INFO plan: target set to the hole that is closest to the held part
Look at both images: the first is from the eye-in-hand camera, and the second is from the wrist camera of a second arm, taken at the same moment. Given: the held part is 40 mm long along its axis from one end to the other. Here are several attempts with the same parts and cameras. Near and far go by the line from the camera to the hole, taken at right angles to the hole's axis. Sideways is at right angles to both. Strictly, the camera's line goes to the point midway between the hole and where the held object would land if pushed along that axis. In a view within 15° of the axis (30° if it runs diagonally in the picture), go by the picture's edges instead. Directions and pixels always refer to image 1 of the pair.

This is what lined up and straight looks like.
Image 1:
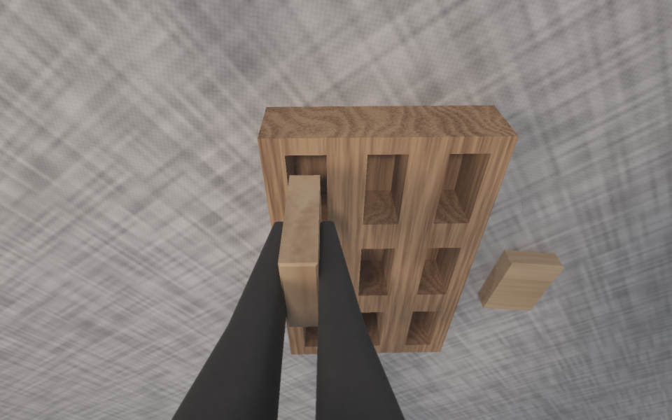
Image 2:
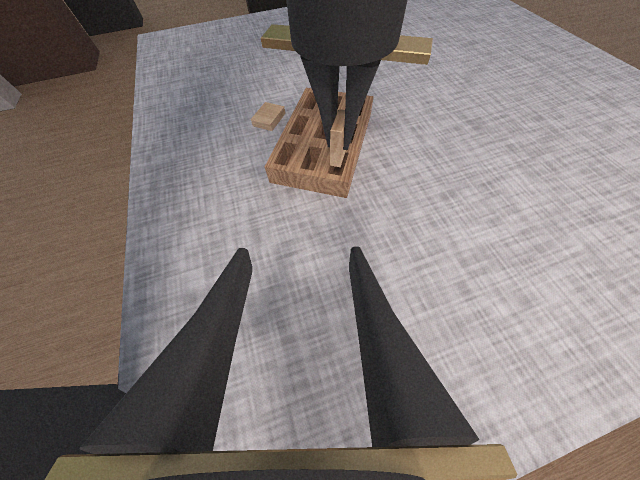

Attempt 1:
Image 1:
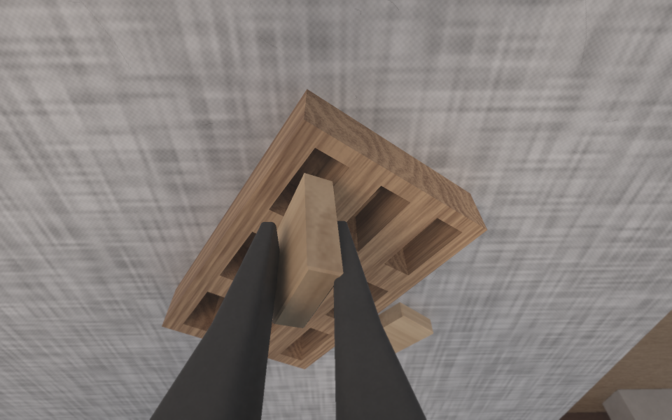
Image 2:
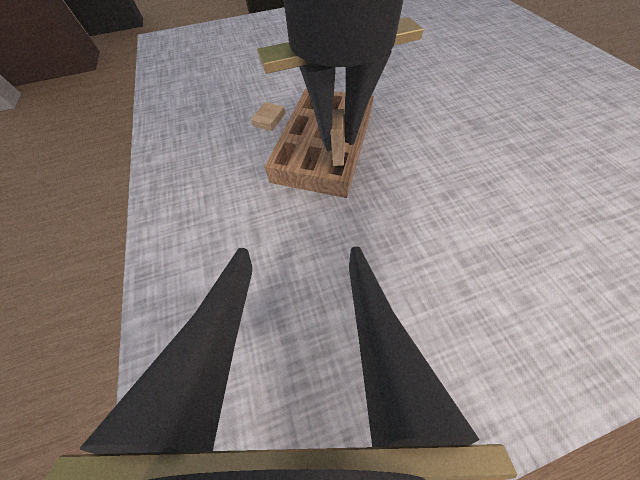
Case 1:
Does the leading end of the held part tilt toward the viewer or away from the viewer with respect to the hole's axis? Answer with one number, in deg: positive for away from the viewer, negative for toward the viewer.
-2
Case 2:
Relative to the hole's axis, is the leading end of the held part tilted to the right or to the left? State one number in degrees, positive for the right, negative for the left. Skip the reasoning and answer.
-4
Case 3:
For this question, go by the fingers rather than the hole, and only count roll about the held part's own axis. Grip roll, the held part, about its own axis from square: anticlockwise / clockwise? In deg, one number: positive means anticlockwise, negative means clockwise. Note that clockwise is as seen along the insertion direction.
-24
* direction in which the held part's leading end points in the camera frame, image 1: [-0.08, -0.68, 0.73]

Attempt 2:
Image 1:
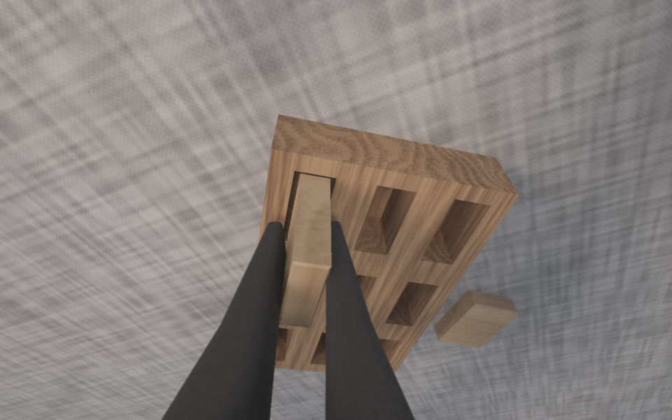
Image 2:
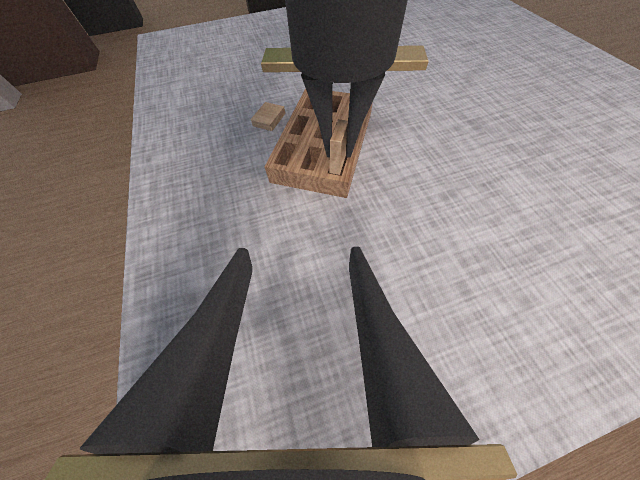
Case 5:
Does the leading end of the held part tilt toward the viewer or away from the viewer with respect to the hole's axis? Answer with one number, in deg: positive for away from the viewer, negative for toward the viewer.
0
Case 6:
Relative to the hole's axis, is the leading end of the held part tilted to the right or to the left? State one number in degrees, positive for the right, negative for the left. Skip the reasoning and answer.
0
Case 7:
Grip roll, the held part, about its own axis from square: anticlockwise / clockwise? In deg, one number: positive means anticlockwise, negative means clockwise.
-13
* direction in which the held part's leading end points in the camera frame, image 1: [-0.02, -0.65, 0.76]

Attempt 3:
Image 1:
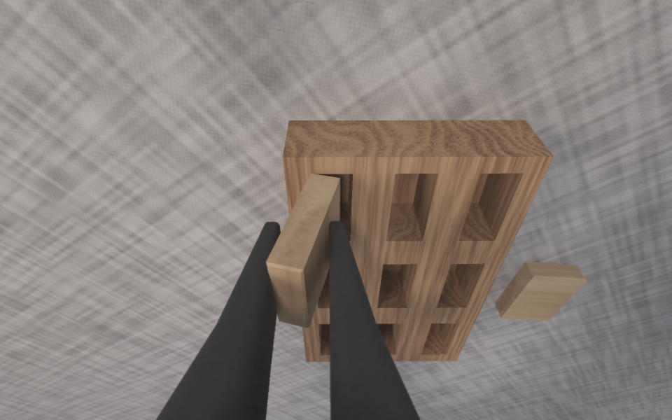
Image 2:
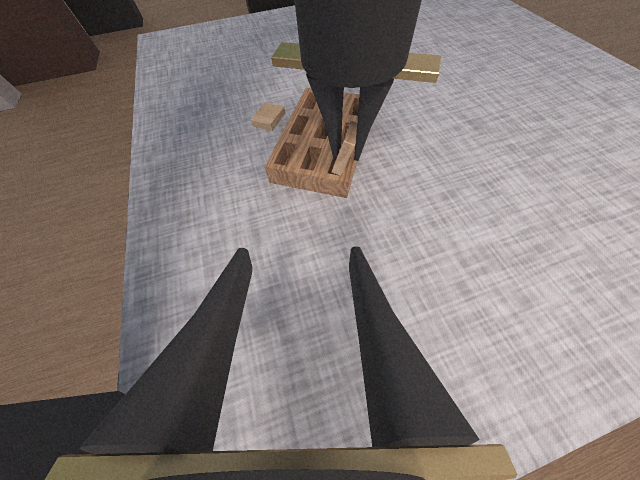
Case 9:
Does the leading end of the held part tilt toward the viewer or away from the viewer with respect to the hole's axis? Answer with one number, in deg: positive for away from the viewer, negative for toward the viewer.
-1
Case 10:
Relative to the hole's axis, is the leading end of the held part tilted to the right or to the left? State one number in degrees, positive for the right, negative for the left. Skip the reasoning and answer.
15
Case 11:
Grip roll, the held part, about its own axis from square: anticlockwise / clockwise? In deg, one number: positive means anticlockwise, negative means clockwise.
0
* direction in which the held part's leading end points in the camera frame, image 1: [0.25, -0.67, 0.70]

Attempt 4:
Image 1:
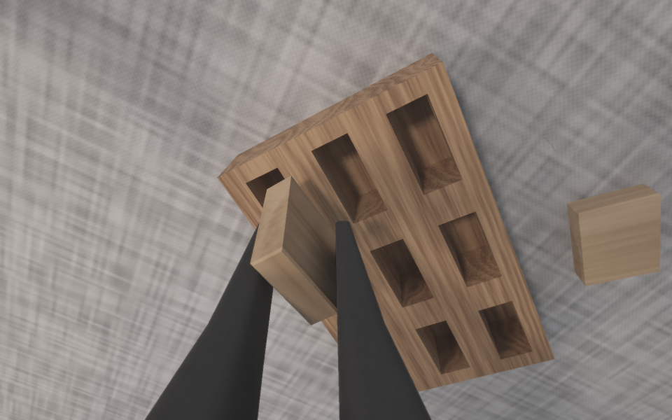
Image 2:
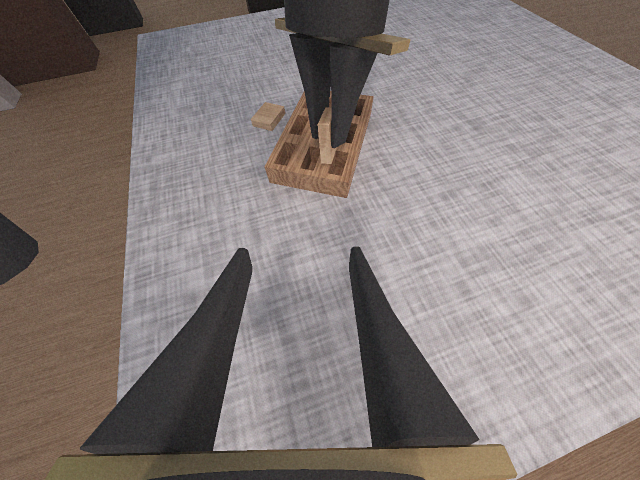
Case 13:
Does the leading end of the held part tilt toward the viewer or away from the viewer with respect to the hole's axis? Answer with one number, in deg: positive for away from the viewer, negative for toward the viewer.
-1
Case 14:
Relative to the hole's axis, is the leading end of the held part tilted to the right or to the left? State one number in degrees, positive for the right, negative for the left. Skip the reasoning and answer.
-9
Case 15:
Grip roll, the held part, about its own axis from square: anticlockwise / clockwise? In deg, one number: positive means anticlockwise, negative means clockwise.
31
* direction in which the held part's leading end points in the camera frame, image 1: [-0.04, -0.55, 0.84]
